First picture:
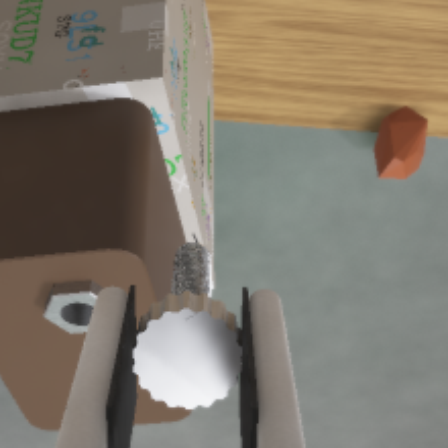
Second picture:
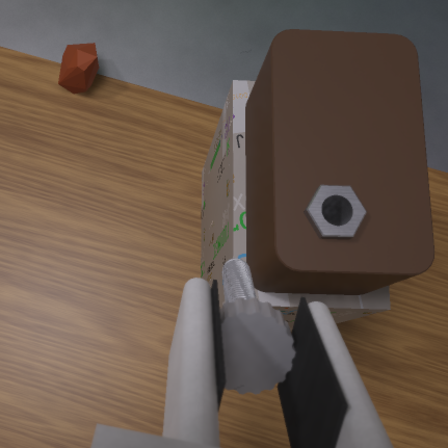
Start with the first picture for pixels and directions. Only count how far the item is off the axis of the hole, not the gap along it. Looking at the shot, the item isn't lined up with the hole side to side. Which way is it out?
Right
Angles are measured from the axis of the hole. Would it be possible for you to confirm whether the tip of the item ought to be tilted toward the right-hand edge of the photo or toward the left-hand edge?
It ought to be tilted toward the left-hand edge.
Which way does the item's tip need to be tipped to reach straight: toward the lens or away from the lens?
Toward the lens, by 30°.
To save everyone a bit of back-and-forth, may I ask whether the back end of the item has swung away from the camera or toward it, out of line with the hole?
Toward
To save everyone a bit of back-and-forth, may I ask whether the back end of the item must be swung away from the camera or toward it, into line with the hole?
Away
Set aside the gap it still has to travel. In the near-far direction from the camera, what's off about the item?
It's too near the camera.
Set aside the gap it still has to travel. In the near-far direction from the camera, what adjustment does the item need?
Move it farther from the camera.
